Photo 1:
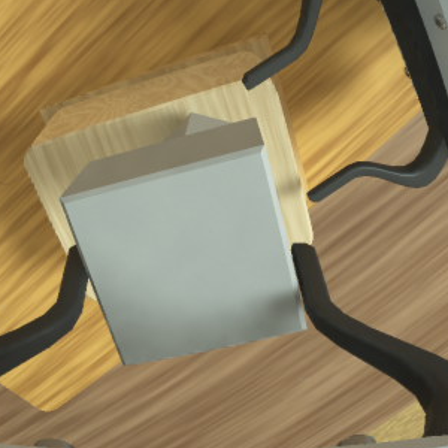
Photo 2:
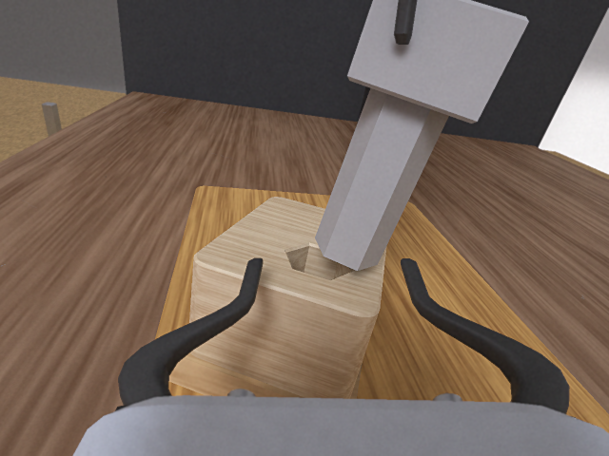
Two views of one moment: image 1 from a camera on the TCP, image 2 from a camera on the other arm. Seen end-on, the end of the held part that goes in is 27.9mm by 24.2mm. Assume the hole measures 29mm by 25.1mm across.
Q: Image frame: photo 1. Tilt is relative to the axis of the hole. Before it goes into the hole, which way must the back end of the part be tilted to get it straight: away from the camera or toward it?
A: The back end must be tilted 7° away from the camera.
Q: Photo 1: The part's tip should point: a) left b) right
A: a
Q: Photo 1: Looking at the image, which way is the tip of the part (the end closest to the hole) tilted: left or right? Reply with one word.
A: right
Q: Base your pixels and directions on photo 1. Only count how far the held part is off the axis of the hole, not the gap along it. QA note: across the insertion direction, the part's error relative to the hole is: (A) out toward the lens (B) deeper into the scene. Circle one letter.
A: A
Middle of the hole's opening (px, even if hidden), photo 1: (212, 168)
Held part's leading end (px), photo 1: (203, 151)
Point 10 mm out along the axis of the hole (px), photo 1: (213, 180)
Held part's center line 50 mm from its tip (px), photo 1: (196, 201)
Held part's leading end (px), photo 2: (345, 251)
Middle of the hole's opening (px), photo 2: (318, 259)
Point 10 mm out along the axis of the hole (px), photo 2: (323, 238)
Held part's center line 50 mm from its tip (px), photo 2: (395, 133)
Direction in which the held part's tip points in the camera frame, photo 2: [-0.30, 0.86, 0.41]
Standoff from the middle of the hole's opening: 7.2 mm
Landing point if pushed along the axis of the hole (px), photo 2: (341, 266)
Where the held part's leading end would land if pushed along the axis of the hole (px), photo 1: (202, 144)
